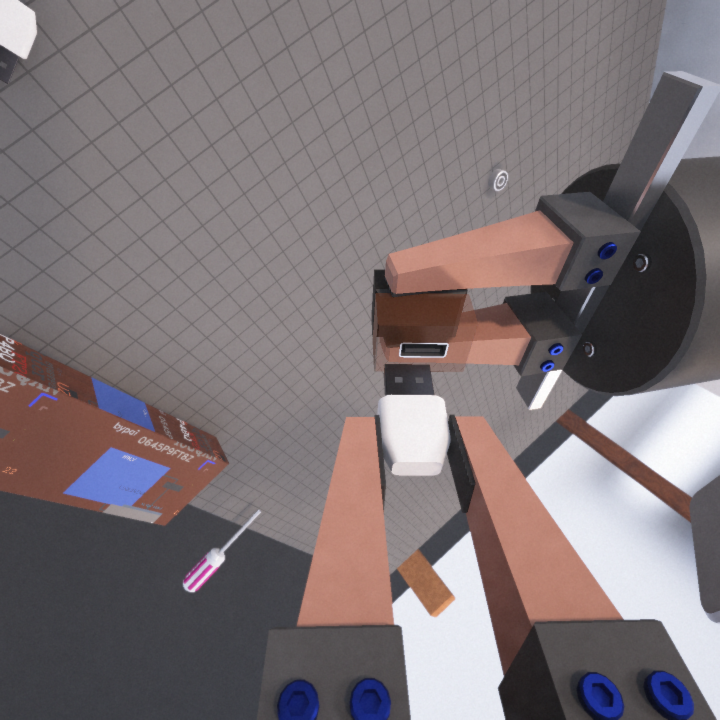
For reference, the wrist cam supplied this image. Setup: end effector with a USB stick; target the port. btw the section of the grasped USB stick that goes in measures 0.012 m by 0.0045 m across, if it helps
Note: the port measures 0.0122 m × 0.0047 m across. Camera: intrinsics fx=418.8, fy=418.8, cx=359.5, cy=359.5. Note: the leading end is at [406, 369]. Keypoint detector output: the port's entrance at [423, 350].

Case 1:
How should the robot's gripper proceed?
Shift the USB stick 5 mm right and 1 mm to the near side. Then guide it straight in.

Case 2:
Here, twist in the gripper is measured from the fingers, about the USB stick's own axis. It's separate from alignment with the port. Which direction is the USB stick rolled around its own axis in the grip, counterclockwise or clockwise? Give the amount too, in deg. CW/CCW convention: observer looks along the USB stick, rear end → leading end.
0 degrees

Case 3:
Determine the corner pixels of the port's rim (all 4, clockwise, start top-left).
[402, 343], [447, 344], [444, 356], [400, 355]

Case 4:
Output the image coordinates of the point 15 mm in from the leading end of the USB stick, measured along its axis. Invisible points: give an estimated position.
[411, 415]

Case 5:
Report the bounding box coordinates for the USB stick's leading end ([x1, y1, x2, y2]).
[383, 363, 429, 374]

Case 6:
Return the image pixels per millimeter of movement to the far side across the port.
2.5

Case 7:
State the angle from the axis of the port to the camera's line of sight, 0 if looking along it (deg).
46

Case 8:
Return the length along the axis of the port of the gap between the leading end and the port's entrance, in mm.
5

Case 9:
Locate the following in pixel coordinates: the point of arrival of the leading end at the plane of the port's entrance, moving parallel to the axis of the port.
[404, 355]
